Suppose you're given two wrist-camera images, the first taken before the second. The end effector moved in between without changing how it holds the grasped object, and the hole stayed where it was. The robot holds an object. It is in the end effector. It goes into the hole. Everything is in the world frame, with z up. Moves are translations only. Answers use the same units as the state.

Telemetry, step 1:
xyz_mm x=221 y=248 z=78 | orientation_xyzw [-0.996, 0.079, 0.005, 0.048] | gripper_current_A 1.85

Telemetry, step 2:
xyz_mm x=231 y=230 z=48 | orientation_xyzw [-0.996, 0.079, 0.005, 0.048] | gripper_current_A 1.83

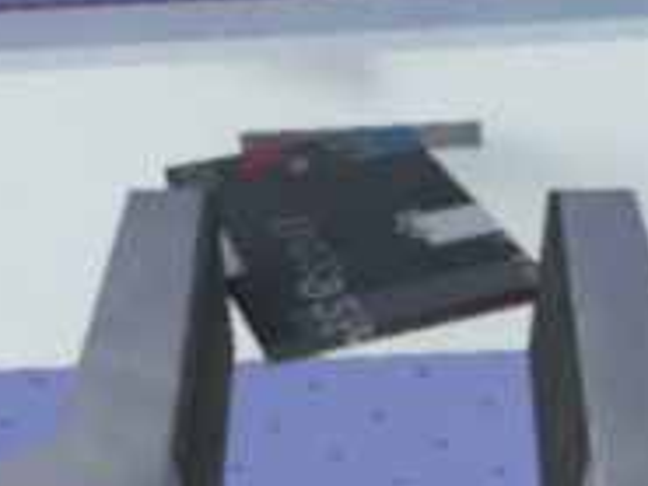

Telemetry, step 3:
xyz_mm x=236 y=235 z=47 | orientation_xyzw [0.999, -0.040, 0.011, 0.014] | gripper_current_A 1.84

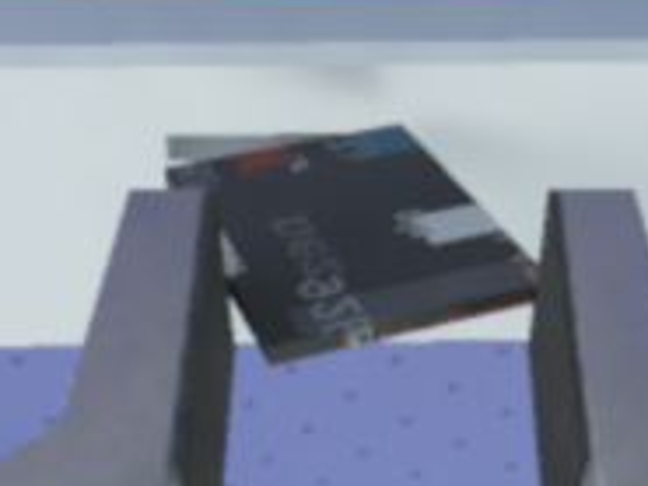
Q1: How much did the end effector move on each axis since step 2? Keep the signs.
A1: x=5 y=5 z=-1

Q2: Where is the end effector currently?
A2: x=236 y=235 z=47
